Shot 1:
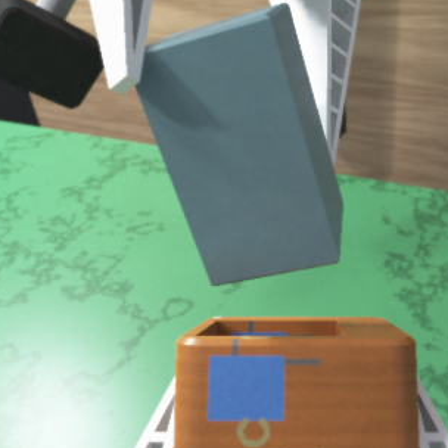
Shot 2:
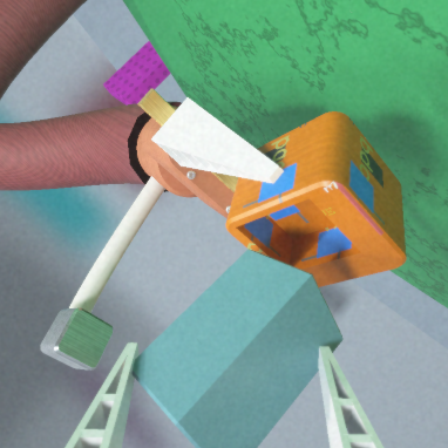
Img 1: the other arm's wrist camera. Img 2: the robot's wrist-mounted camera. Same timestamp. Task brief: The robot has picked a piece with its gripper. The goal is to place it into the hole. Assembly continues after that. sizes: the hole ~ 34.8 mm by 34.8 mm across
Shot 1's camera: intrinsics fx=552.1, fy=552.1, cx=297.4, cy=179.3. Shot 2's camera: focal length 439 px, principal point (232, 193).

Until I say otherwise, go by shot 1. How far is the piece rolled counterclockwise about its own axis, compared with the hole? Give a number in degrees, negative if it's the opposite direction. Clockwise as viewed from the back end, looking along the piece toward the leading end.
-10
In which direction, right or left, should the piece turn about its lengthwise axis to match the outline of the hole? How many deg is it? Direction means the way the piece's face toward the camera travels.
Right, 10°
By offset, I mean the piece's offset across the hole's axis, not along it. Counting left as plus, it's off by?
-2.4 mm
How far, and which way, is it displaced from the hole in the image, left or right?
2.4 mm right
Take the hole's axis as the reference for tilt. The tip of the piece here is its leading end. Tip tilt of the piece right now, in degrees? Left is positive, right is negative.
-17°
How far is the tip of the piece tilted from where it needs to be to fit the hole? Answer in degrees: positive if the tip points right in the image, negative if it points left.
+17°
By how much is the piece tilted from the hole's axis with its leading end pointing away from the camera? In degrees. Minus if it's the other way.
29
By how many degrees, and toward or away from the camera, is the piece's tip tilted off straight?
29 degrees, away from the camera.
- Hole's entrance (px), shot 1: (274, 327)
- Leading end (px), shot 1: (283, 244)
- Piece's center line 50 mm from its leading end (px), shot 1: (224, 60)
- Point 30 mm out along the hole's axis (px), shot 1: (274, 211)
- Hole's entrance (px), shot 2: (297, 239)
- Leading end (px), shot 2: (295, 290)
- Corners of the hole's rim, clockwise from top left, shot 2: (235, 227), (309, 198), (361, 252), (288, 273)
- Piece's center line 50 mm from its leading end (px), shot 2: (194, 401)
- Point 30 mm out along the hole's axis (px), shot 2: (288, 309)
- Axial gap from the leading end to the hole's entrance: 21.4 mm
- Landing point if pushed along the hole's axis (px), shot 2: (301, 243)
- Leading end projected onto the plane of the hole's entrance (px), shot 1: (283, 327)
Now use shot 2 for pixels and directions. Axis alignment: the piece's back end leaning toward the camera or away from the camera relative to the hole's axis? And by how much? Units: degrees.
Away, 6°
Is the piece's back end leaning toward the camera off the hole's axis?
No
